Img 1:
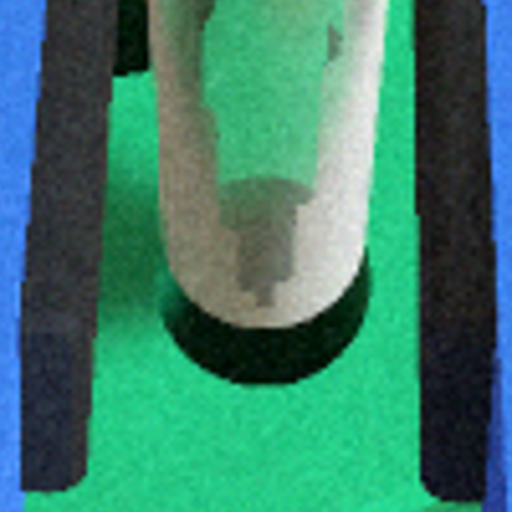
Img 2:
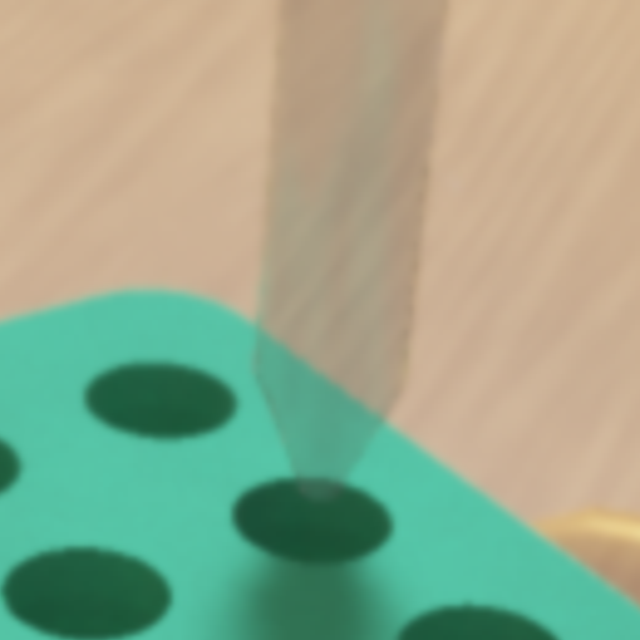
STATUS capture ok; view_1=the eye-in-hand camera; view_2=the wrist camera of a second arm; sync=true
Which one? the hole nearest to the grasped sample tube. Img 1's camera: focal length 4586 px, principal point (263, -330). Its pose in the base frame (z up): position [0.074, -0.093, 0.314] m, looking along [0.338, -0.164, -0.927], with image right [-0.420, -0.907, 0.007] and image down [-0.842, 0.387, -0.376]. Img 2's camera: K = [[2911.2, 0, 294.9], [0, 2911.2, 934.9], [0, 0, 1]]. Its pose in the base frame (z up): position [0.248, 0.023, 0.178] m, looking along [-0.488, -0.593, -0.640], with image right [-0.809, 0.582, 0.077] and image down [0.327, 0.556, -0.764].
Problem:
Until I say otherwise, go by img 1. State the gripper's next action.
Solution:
It's lined up and straight, so slide it straight in.
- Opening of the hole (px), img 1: (263, 281)
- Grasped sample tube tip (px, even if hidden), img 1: (263, 275)
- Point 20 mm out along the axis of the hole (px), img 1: (265, 183)
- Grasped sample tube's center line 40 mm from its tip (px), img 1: (266, 57)
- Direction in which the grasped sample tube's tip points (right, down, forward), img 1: [0.00, 0.38, 0.92]
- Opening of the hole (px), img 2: (312, 519)
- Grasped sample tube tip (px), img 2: (319, 490)
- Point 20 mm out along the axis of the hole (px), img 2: (335, 273)
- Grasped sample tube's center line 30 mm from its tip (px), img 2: (354, 104)
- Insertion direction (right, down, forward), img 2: [-0.08, 0.76, 0.64]
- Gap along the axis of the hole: 2.5 mm
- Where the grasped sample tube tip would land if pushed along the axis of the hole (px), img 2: (316, 519)
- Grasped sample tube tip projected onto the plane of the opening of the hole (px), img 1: (262, 287)
